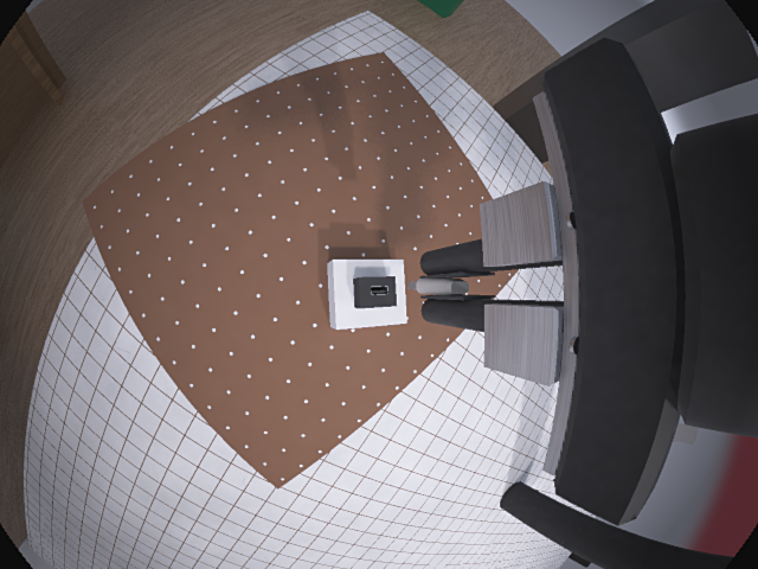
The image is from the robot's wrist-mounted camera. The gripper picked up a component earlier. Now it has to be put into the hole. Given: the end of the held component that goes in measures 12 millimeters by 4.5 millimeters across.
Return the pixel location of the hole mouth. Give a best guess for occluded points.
(379,290)
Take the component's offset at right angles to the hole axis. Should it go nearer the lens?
Yes
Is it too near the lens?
No
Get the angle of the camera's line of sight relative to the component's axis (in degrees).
29.8°
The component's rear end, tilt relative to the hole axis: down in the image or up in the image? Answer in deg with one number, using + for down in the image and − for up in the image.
+5.2
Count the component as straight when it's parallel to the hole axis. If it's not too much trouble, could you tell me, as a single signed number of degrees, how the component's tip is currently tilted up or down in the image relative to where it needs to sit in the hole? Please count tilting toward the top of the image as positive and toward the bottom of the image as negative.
+5.2°
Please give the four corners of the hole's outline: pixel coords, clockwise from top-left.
(370,286), (387,286), (388,293), (371,294)
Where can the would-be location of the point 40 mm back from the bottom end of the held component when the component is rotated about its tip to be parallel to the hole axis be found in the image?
(457,279)
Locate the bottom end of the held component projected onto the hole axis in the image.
(400,287)
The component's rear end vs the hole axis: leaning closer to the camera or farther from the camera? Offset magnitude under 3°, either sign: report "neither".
neither
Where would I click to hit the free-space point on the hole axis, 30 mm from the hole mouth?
(398,288)
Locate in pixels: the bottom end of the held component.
(416,285)
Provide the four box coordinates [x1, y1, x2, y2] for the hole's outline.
[370, 286, 388, 294]
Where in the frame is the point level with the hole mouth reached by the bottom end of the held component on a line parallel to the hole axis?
(393,287)
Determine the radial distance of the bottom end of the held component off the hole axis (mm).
10.9 mm
